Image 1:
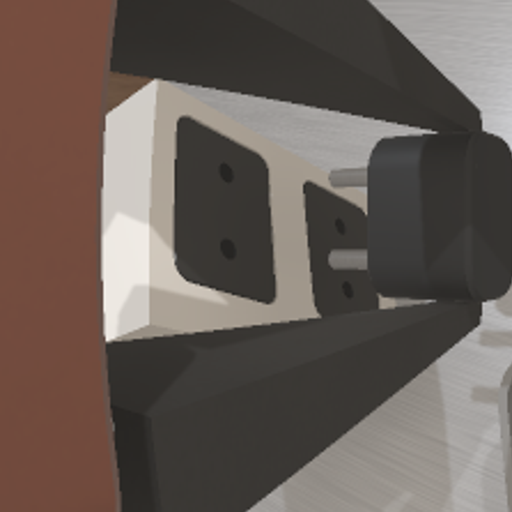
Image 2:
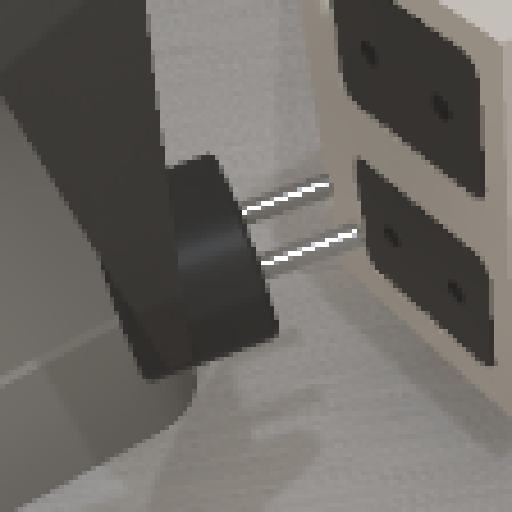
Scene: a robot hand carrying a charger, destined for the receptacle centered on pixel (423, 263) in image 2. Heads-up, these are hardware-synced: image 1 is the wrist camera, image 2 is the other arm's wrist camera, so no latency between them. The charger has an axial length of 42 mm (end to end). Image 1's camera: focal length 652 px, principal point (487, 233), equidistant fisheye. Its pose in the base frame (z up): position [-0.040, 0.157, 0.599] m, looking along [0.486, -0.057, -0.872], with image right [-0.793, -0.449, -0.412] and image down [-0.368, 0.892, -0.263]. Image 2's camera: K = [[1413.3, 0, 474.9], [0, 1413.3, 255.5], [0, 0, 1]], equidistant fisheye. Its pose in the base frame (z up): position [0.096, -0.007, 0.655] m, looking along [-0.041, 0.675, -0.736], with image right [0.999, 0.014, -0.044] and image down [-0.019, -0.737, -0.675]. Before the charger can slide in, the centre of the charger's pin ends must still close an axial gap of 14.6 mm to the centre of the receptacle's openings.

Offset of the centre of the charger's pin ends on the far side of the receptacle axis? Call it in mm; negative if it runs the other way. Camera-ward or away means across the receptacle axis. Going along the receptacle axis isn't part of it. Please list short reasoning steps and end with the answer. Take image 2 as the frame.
Image 2: tip at (344, 208), receptacle at (423, 263)
Image 1: tip at (332, 218), receptacle at (344, 257)
Let g be the gap along the axis, d the offset away from image 2's camera, and s the offset downward in image 2
s ≈ -16.0 mm
In image 2 it looks 6.1 mm out along the axis: 0.92 g + 0.39 d + 0.01 s = 6.1
In image 1 it looks -9.6 mm across the axis (down is positive): 0.9 d - 0.44 s = -9.6
Solving: g = 14.6 mm, d = -18.5 mm
=> -18.5

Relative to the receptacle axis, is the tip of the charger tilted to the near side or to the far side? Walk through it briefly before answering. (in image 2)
If it were straight, the charger would be seen about 69° from end-on
It's seen about 83° from end-on
Its back end leans 83 - 69 = 14° to the far side, so its tip points to the near side
=> near side

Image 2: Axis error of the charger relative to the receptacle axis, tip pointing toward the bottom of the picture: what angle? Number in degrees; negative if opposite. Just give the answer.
+13

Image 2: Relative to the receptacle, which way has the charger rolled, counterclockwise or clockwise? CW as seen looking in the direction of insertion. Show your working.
Across its tip, its midline runs from (341, 198) to (346, 218)
Matched to the receptacle, that would run from (342, 199) to (345, 216)
So it's rolled about 16° counterclockwise
=> counterclockwise
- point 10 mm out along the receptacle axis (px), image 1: (373, 246)
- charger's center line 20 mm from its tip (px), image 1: (404, 217)
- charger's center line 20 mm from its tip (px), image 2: (234, 246)
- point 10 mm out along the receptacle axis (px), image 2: (381, 291)
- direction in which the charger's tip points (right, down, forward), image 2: [0.92, -0.33, 0.20]
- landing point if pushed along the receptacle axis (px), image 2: (409, 167)
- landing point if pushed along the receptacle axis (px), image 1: (286, 238)
